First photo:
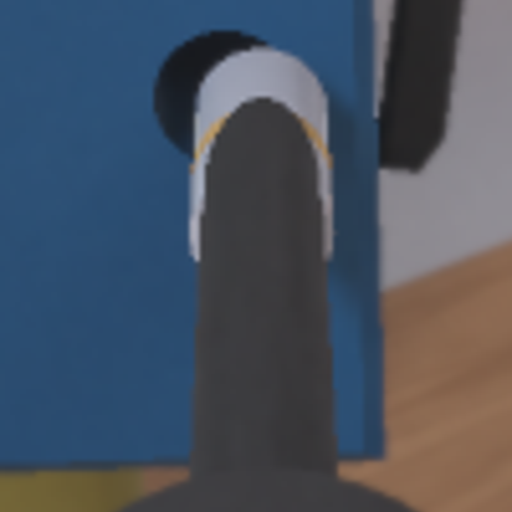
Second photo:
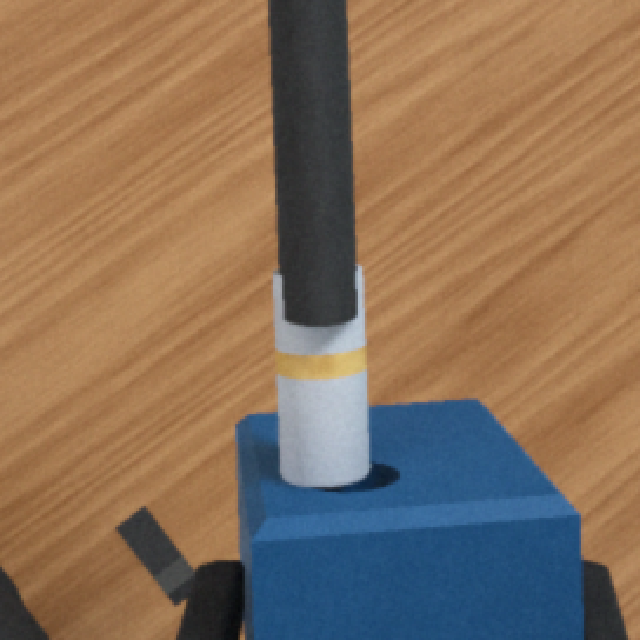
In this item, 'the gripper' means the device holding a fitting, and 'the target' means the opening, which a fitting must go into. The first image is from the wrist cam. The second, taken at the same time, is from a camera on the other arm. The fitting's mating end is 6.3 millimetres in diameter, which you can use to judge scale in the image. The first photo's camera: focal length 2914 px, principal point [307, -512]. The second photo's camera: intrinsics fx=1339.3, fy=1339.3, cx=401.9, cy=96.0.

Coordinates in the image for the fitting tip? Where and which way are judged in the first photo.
[261, 108]
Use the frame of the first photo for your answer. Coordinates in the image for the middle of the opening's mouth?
[225, 98]
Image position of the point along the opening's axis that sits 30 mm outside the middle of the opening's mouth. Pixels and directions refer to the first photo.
[211, 399]
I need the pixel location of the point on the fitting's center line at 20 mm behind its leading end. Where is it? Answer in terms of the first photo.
[262, 293]
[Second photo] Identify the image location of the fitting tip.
[325, 473]
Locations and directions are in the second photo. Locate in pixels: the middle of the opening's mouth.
[351, 476]
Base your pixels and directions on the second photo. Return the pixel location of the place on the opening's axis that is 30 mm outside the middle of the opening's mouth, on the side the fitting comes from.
[338, 46]
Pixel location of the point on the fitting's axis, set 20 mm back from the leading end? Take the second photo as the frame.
[314, 188]
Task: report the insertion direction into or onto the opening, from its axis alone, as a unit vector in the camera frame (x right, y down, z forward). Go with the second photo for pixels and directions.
[0.03, 1.00, 0.03]
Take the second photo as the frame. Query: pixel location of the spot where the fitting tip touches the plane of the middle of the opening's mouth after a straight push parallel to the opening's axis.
[325, 476]
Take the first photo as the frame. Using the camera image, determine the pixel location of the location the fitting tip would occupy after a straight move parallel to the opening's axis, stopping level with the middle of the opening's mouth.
[261, 106]
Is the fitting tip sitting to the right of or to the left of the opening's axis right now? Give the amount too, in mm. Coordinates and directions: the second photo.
1.8 mm left
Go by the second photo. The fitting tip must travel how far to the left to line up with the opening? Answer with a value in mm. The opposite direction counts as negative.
-1.8
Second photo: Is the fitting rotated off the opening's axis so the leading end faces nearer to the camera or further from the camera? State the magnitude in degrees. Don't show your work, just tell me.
0°
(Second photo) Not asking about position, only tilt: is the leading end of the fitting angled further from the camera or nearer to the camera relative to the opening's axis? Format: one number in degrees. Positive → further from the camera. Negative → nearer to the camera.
0
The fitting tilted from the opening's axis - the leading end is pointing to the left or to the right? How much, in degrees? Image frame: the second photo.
1° right
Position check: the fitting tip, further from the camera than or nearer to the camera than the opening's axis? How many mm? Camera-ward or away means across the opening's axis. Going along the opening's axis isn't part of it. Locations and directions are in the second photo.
0.3 mm further
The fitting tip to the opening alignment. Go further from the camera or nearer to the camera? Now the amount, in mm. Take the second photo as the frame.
0.3 mm nearer
